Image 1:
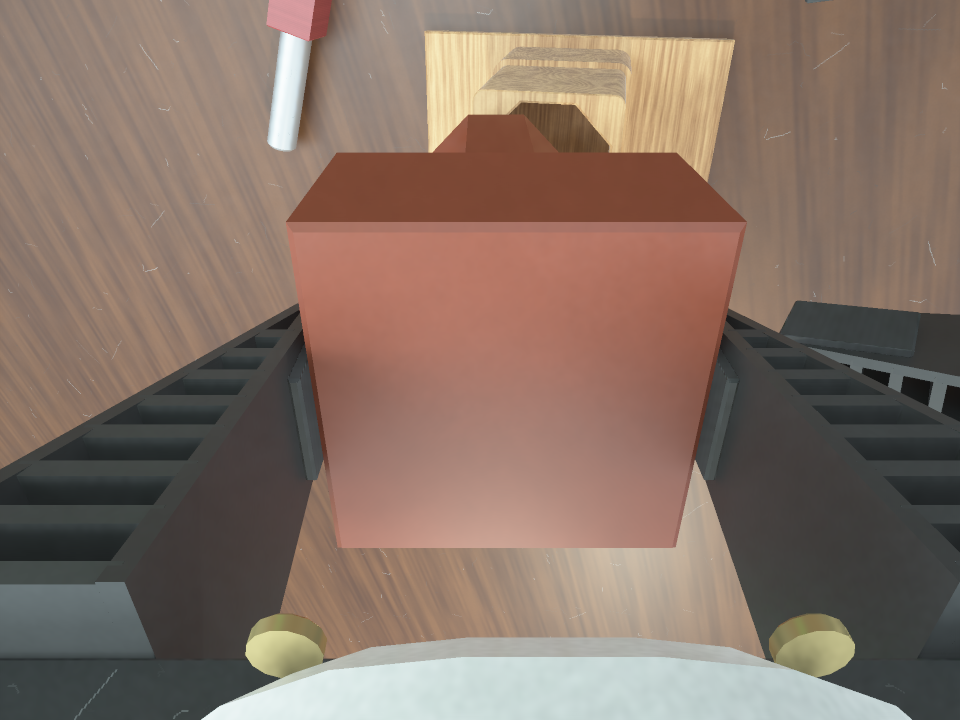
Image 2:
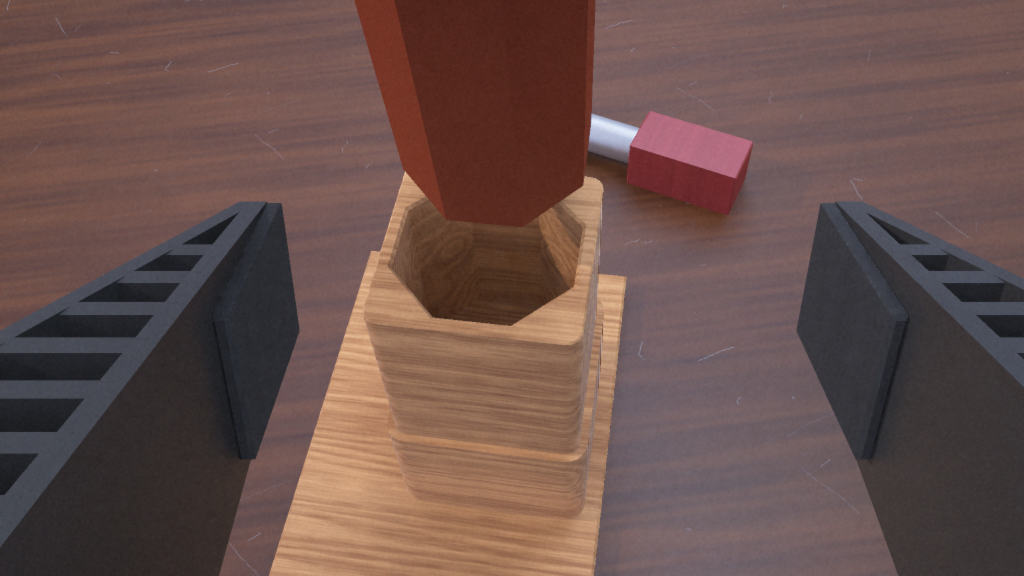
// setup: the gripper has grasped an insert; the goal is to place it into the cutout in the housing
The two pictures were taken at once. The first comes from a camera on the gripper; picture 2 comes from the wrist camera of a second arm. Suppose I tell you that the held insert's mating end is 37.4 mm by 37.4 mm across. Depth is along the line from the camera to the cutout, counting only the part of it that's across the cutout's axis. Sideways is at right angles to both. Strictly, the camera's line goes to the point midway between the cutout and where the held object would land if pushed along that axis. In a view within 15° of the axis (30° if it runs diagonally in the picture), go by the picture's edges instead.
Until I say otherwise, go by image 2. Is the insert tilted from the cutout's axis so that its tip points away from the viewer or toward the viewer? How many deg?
Away, 11°
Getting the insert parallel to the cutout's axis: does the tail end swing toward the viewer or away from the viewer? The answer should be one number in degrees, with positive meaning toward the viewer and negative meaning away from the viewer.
-11
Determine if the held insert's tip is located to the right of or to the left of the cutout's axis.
Right
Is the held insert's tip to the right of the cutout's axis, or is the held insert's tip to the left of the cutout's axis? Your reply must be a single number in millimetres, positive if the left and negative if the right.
-3.9
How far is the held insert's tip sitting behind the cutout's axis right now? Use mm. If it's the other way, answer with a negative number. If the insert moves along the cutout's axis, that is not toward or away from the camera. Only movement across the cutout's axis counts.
12.3
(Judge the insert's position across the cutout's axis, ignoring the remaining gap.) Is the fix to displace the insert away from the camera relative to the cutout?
No
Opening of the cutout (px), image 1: (543, 169)
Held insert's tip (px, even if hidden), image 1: (495, 179)
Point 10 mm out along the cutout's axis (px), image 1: (540, 179)
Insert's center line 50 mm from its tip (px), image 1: (499, 241)
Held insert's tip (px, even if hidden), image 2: (498, 149)
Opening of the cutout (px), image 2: (488, 245)
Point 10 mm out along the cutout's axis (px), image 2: (485, 215)
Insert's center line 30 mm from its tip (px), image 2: (486, 55)
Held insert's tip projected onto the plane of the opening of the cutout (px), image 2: (502, 201)
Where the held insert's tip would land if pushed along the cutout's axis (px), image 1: (503, 164)
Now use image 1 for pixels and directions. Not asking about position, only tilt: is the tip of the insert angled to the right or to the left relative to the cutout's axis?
Left
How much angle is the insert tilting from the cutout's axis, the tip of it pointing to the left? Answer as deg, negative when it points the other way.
9
